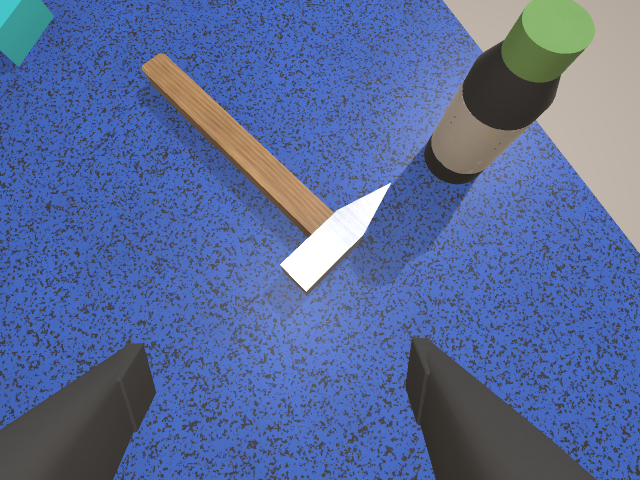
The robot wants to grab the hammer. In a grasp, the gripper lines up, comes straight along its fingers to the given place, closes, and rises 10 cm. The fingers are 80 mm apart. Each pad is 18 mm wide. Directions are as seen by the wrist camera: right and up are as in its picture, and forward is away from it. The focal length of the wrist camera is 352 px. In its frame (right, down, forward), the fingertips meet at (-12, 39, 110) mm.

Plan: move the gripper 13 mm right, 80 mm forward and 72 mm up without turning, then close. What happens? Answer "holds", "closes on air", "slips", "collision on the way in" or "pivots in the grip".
closes on air
